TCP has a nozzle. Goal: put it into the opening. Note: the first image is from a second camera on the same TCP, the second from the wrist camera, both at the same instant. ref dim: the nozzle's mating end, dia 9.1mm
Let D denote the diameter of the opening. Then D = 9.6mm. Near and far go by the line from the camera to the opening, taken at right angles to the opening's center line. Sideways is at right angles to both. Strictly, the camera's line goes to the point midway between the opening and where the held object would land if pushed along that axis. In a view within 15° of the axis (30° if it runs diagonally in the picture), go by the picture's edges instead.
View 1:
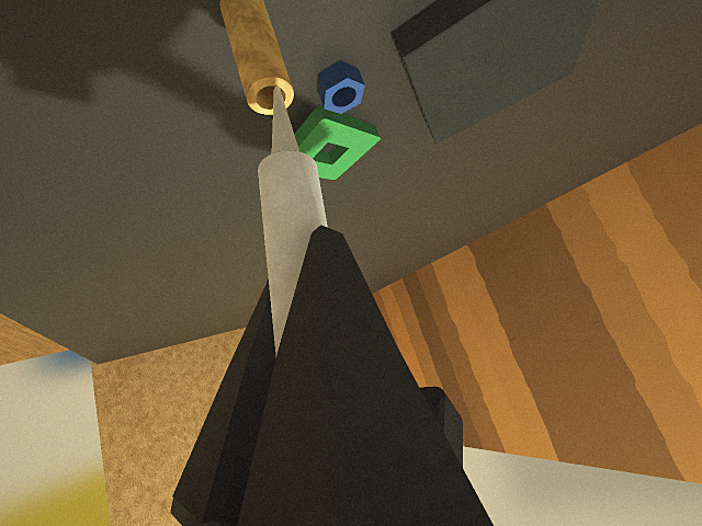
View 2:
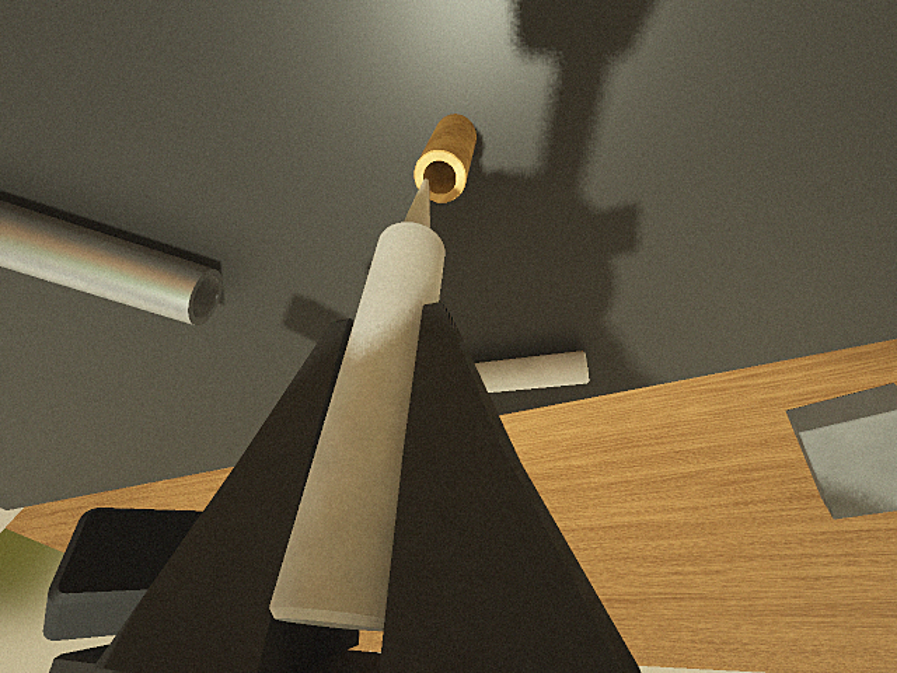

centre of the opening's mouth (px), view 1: x=271, y=98
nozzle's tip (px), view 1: x=276, y=88
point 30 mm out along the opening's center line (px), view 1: x=296, y=179
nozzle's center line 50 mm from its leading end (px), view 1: x=296, y=232
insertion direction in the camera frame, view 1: [-0.31, -0.93, 0.22]
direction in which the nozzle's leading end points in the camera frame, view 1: [-0.18, -0.93, 0.33]
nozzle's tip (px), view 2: x=426, y=181
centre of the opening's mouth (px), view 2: x=439, y=177
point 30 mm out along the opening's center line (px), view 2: x=421, y=226
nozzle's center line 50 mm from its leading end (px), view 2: x=399, y=308
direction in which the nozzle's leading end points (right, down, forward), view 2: [0.08, -0.78, 0.62]
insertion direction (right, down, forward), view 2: [0.13, -0.66, 0.74]
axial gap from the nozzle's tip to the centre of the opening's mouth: 0 mm
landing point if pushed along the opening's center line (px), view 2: x=426, y=181
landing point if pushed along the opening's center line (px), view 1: x=276, y=88
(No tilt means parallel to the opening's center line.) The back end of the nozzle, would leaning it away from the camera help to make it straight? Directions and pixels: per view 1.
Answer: Yes
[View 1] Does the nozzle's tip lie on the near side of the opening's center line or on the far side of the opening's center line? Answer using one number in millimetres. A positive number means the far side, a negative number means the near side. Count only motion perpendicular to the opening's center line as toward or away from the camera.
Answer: -3
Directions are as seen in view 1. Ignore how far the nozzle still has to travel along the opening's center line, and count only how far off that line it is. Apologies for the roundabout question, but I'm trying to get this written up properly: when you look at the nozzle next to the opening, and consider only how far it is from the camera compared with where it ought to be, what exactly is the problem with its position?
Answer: It's too close to the camera
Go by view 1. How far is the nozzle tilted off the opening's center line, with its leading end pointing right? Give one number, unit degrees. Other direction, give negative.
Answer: 7.4
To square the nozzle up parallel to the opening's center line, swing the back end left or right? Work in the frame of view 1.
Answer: right
